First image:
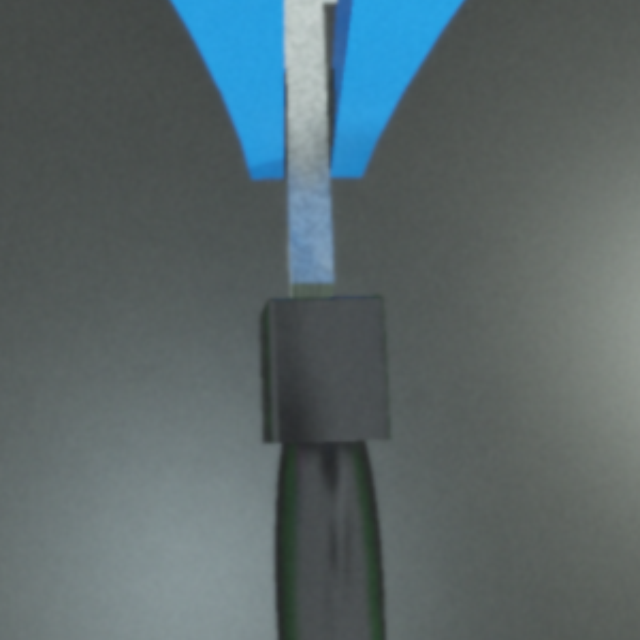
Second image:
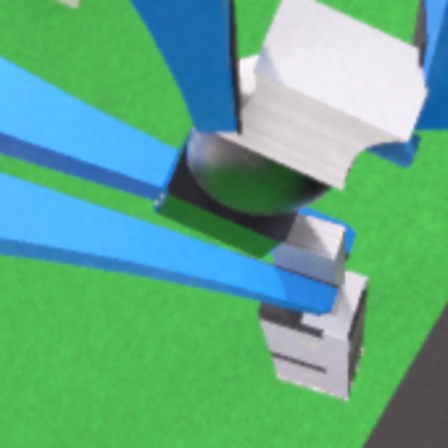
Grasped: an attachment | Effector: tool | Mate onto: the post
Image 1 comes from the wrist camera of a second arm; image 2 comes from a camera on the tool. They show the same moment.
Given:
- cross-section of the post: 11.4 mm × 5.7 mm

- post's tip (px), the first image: [311, 298]
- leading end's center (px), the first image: [318, 306]
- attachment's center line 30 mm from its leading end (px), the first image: [327, 554]
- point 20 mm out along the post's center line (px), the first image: [316, 441]
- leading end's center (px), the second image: [223, 197]
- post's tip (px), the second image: [306, 233]
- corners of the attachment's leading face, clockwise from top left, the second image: [184, 133], [294, 183], [263, 260], [151, 211]
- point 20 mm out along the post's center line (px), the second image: [303, 203]
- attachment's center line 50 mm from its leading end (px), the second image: [288, 127]
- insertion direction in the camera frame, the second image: [0.02, 0.25, 0.97]
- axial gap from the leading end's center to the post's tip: 6 mm
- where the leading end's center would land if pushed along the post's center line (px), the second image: [227, 206]
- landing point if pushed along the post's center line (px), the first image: [316, 258]
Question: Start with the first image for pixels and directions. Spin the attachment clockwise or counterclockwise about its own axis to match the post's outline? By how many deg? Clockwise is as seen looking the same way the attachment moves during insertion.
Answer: counterclockwise, 4 degrees
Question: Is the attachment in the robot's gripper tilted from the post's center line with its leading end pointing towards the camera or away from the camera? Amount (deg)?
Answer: towards, 15 degrees
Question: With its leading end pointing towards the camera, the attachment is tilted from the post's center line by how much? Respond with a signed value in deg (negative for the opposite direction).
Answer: 15
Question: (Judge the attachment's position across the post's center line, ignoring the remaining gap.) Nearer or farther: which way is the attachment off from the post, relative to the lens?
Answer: Nearer
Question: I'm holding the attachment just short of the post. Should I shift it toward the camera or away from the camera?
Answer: I should shift it away from the camera.
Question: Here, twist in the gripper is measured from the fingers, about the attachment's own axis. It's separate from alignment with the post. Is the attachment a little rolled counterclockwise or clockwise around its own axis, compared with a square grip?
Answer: clockwise
